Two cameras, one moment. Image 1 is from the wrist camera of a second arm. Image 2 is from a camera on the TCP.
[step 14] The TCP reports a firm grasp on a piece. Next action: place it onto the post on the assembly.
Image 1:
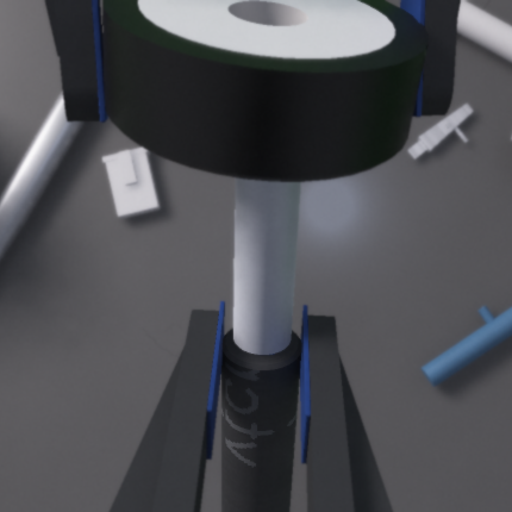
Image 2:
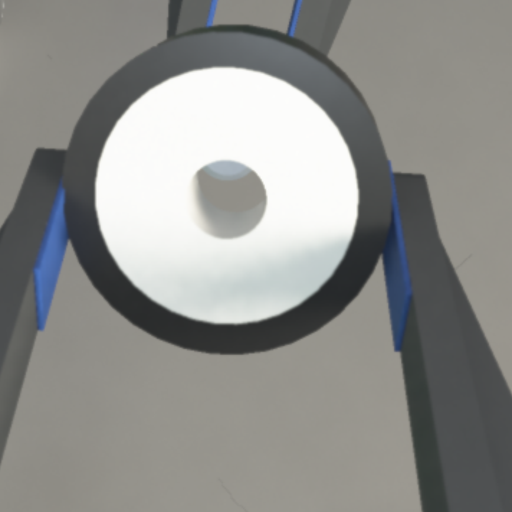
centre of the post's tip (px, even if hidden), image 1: (269, 144)
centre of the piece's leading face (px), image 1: (258, 114)
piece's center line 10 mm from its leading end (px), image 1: (265, 39)
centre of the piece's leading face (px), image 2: (234, 176)
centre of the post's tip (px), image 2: (227, 149)
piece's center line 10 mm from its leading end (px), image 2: (228, 193)
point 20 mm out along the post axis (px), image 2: (224, 183)
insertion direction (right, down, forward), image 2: [-0.04, -0.25, 0.97]
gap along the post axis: 3.0 mm
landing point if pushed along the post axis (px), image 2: (235, 171)
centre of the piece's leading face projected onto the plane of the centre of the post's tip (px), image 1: (257, 135)

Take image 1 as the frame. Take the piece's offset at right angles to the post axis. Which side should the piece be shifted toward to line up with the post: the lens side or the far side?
the lens side

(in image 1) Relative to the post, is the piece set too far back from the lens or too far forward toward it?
Too far back from the lens, 2.7 mm.

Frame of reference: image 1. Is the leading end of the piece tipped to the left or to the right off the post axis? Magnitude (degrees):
left, 4°

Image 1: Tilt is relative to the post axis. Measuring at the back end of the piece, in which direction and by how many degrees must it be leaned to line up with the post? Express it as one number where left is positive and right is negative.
+4°

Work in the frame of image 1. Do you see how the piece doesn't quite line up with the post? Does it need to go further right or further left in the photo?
It needs to go further right.

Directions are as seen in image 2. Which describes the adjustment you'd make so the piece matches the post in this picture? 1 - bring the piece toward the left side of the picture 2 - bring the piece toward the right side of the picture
1
